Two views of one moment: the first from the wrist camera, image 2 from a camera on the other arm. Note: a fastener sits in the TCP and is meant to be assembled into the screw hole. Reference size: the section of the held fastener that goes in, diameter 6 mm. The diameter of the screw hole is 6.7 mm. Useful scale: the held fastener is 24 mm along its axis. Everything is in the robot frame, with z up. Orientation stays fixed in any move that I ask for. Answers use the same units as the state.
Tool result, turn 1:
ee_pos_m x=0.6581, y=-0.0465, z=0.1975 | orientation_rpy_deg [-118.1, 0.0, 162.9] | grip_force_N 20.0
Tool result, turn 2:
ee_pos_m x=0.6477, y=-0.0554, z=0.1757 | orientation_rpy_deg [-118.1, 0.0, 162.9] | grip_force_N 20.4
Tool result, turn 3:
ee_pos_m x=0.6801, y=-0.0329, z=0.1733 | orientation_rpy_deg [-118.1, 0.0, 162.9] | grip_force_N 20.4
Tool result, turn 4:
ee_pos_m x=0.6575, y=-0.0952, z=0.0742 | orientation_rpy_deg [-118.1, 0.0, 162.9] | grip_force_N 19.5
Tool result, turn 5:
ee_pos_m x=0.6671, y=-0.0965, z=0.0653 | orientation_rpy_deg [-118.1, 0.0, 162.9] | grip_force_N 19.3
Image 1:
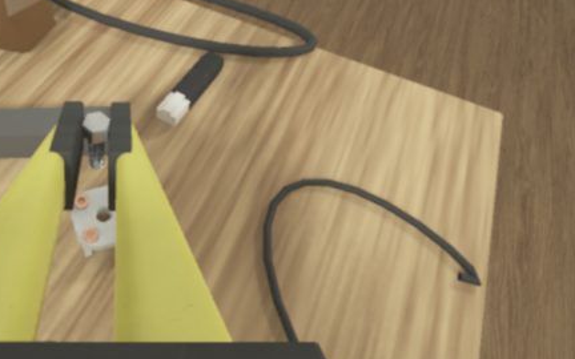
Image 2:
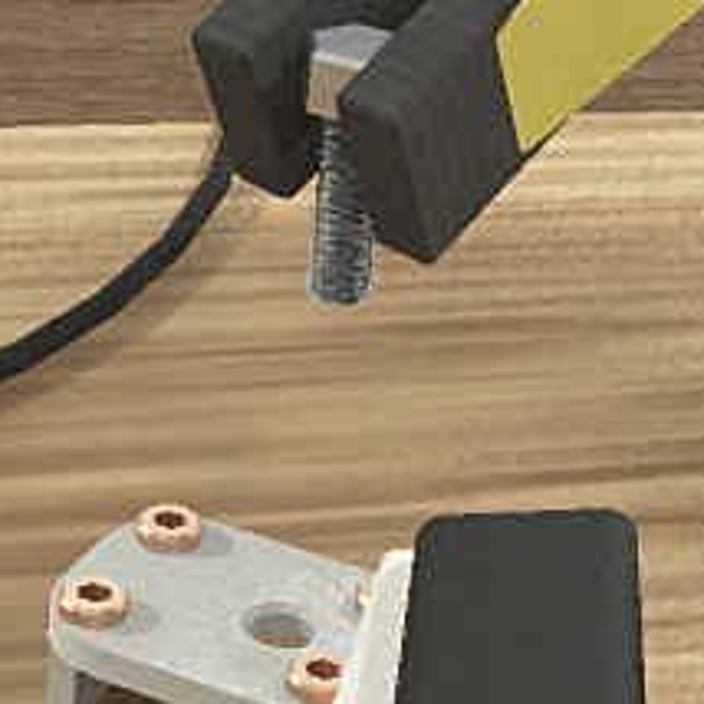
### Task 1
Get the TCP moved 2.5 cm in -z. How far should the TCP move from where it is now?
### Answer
x=0.0000, y=0.0000, z=-0.0250
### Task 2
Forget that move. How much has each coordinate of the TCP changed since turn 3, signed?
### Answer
x=-0.0130, y=-0.0636, z=-0.1080
